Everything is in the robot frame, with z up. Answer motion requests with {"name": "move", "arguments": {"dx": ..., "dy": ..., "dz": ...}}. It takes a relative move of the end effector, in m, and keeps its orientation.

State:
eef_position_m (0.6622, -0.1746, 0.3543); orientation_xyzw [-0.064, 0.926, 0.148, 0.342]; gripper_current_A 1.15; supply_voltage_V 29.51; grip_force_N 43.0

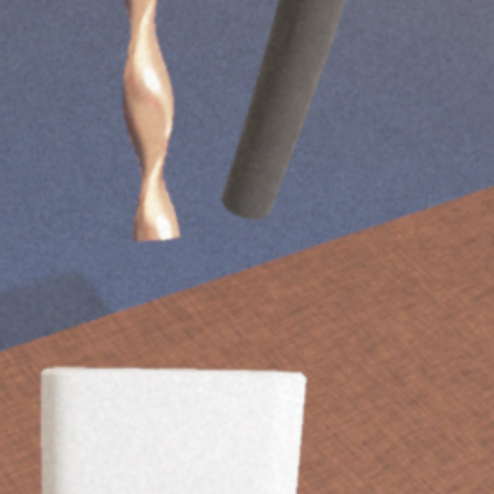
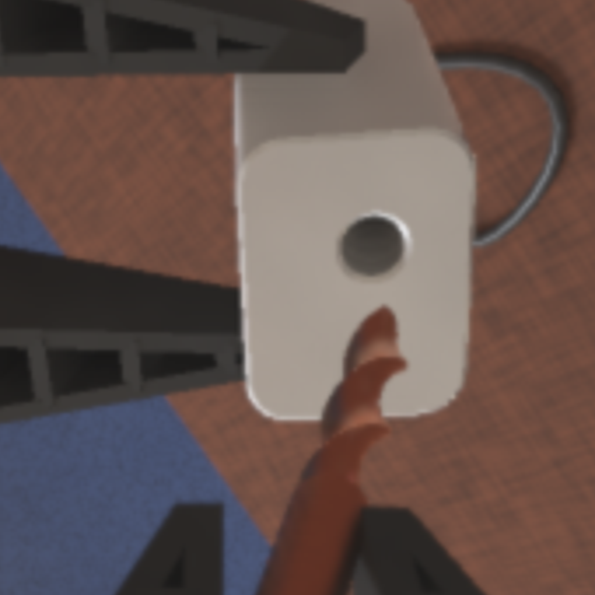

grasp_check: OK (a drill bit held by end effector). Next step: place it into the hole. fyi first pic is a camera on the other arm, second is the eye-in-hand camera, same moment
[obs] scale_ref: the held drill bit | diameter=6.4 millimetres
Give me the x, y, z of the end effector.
(0.6622, -0.1746, 0.3543)
